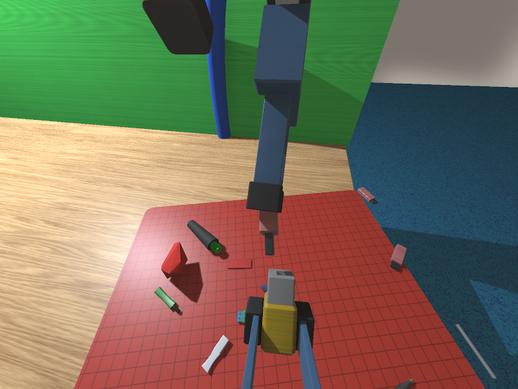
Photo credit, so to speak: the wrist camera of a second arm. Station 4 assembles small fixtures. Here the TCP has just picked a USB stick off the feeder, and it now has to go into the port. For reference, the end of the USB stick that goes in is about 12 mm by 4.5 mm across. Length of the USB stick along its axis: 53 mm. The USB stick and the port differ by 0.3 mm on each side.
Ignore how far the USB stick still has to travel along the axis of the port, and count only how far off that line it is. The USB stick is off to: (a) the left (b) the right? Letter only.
a
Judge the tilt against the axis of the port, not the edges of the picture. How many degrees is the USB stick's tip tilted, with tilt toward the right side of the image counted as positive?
5°
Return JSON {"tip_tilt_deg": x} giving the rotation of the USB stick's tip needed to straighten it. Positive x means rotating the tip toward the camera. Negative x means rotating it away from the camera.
{"tip_tilt_deg": -8}
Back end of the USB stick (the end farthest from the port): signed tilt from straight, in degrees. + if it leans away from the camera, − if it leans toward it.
8°
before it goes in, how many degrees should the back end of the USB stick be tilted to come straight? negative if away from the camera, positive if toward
+8°
